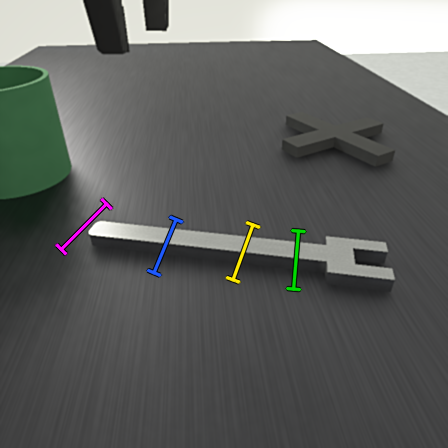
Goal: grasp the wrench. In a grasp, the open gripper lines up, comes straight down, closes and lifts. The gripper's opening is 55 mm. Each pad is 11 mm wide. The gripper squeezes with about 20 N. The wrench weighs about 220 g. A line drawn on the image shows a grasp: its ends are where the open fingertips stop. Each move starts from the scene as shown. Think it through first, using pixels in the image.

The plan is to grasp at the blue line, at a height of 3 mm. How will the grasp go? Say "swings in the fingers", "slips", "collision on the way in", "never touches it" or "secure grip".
Open fingertips: (154, 272) and (176, 219)
Way in: clear.
The fingers overlap it by 6 mm from their tips.
Width at the pads: 15 mm
Once gripped, the pads press on it head-on.
Weight: about 220 g
Center of mass: (245, 249), 50 mm horizontally from the middle of where it's gripped
The pads can hold that.
Answer: secure grip

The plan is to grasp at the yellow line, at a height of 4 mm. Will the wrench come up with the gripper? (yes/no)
Open fingertips: (233, 279) and (253, 224)
Way in: clear.
The fingers overlap it by 5 mm from their tips.
Width at the pads: 15 mm
Once gripped, the pads press on it head-on.
Weight: about 220 g
Center of mass: (245, 249), 1 mm horizontally from the middle of where it's gripped
The pads can hold that.
Answer: yes
